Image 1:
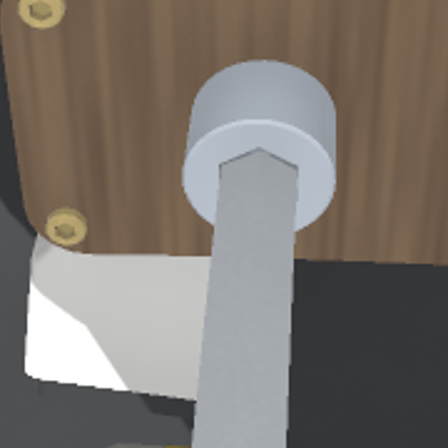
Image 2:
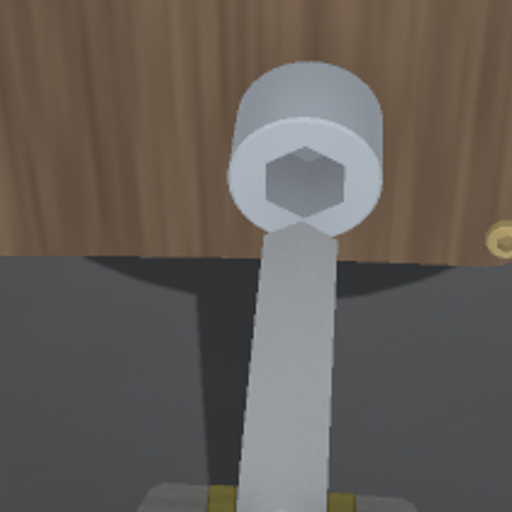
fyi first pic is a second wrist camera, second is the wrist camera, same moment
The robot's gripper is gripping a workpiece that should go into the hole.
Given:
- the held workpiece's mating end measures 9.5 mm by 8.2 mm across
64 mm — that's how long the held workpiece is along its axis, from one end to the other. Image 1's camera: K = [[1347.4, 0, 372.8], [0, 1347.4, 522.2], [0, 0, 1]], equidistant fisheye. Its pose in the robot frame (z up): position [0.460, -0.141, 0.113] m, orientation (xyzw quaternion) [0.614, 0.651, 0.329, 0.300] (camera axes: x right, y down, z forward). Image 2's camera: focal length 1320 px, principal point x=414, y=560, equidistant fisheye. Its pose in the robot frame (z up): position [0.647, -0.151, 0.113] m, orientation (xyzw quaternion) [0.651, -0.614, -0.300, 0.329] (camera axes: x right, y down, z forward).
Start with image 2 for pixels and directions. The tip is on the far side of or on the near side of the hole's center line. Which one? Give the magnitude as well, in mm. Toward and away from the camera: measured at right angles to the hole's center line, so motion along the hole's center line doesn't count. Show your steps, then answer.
Image 2: tip at x=299, y=250, hole at x=304, y=183
Image 1: tip at x=258, y=182, hole at x=258, y=182
Let g be the gap along the axis, d the offset away from image 2's camera, and s the offset to the right in image 2
s ≈ 0.1 mm
In image 2 it looks 7.7 mm out along the axis: 0.6 g + 0.8 d = 7.7
In image 1 it looks -0.1 mm out along the axis: 0.62 g - 0.78 d = -0.1
Solving: g = 6.1 mm, d = 5.0 mm
=> Far side, 5.0 mm

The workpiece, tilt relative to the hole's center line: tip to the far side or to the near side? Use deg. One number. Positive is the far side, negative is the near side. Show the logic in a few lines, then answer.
Tip at x=299, y=250
30 mm back along its center line: x=285, y=447
If it were straight, that would be at x=285, y=447
The difference has a component of 0.0 px to the far side
At about 6.9 px/mm, that's 0.0 / 6.9 = 0.0 mm
Its tail end leans asin(0.0 / 30) = 0° that way
=> 0

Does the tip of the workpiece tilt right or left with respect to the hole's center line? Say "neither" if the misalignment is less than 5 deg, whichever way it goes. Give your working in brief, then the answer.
Tip at x=299, y=250
30 mm back along its center line: x=285, y=447
If it were straight, that would be at x=285, y=447
The difference has a component of 0.0 px left
At about 10.32 px/mm, that's 0.0 / 10.32 = 0.0 mm
Its tail end leans asin(0.0 / 30) = 0° that way
=> neither

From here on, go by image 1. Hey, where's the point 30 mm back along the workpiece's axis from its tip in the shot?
x=243, y=382

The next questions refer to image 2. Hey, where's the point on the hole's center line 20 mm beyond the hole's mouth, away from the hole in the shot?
x=295, y=298

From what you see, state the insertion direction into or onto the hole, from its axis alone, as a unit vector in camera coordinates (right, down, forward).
[-0.01, -0.80, 0.60]

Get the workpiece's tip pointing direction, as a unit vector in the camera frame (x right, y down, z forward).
[-0.01, -0.80, 0.60]

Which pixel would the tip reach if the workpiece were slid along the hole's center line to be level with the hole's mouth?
x=302, y=217

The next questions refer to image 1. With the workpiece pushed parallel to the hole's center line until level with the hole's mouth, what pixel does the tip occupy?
x=260, y=148
